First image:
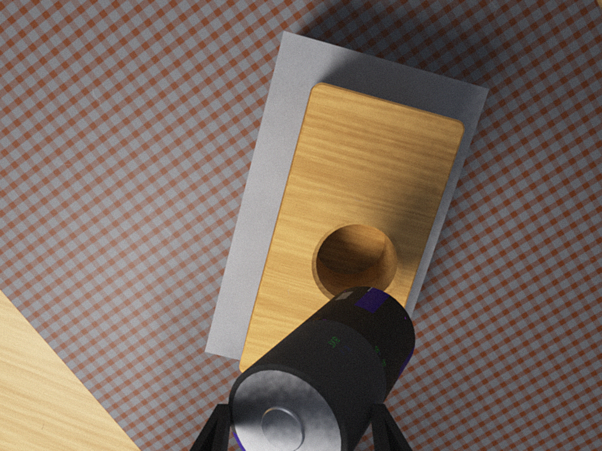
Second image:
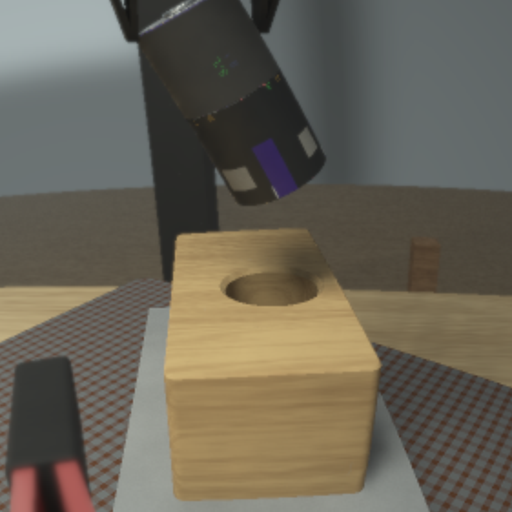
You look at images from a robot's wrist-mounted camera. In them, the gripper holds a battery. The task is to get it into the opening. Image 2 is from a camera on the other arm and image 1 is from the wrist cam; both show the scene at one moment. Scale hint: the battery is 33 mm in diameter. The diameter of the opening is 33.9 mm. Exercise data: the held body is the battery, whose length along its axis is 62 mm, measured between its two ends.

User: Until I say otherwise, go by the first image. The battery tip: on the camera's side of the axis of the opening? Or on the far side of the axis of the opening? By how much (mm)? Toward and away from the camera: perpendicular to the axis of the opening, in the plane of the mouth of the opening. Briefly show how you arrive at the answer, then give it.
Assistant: The first image: tip at (368,331), opening at (357,265)
The second image: tip at (279,177), opening at (271,284)
Let g be the gap along the axis, d the offset away from the first image's camera, and s the offset to the right in the first image
s ≈ -3.3 mm
In the first image it looks 22.8 mm out along the axis: 0.33 g + 0.94 d + 0.02 s = 22.8
In the second image it looks 34.1 mm out along the axis: 0.92 g - 0.3 d + 0.24 s = 34.1
Solving: g = 41.1 mm, d = 9.9 mm
Answer: Far side, 9.9 mm
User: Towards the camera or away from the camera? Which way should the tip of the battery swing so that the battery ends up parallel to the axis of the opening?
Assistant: Towards
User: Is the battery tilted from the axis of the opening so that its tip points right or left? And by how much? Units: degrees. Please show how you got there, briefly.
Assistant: Tip at (368,331)
50 mm back along its center line: (303,404)
If it were straight, that would be at (392,418)
The difference has a component of 81.9 px left
At about 3.9 px/mm, that's 81.9 / 3.9 = 21.0 mm
Its back end leans asin(21.0 / 50) = 25° that way, so its tip points right
Answer: Right, 25 deg
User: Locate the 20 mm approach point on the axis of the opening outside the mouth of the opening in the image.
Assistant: (362,281)
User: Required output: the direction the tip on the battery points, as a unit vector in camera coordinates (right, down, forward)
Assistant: [0.44, -0.21, 0.87]
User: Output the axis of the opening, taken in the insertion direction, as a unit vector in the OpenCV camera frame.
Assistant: [0.00, -0.24, 0.97]
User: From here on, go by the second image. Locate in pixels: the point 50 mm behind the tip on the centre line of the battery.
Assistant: (200,40)
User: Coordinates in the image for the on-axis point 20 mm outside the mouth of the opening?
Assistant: (270,231)
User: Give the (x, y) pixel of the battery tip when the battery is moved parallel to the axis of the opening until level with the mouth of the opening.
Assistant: (282,295)
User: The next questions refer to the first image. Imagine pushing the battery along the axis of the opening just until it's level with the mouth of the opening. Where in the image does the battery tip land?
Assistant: (355,289)
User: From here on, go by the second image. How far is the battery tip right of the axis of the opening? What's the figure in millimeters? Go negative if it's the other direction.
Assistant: 3.7
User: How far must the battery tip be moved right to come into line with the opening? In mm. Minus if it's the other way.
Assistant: -3.7
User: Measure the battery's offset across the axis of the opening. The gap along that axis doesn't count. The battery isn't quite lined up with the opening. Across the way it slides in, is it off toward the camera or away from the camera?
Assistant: toward
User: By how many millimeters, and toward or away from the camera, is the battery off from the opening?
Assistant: 9.9 mm toward the camera.
